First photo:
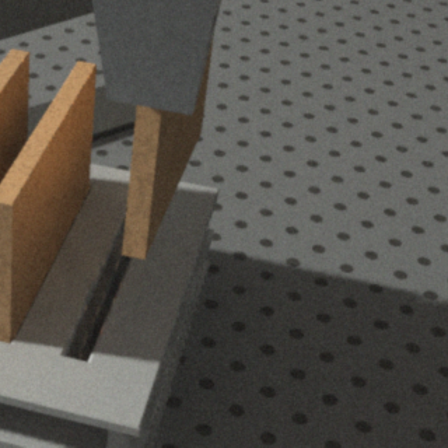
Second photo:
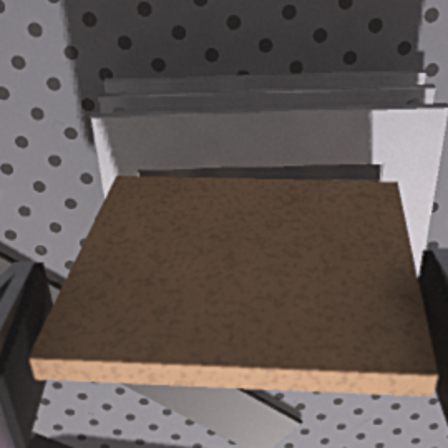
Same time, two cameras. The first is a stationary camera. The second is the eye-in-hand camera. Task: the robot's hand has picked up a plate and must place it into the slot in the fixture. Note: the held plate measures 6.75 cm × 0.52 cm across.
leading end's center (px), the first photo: (165, 188)
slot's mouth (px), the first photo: (113, 268)
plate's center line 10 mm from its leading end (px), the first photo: (170, 151)
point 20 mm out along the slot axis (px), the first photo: (118, 204)
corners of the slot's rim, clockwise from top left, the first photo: (134, 193), (155, 197), (88, 360), (63, 354)
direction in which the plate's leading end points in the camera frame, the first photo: [-0.08, 0.90, 0.42]
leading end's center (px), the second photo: (254, 187)
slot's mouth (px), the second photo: (259, 177)
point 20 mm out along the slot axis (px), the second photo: (263, 213)
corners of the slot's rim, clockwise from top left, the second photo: (137, 171), (381, 164), (379, 183), (139, 190)
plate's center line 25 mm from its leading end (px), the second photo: (247, 245)
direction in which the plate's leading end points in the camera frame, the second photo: [0.08, -0.60, 0.79]
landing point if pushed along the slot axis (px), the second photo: (250, 142)
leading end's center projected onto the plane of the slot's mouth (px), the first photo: (157, 271)
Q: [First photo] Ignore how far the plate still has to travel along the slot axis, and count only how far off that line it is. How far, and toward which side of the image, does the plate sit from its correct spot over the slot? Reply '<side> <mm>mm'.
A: right 11.1mm
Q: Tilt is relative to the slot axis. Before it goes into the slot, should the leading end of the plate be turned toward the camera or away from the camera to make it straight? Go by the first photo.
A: away
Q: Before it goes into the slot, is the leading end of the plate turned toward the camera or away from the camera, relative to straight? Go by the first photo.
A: toward
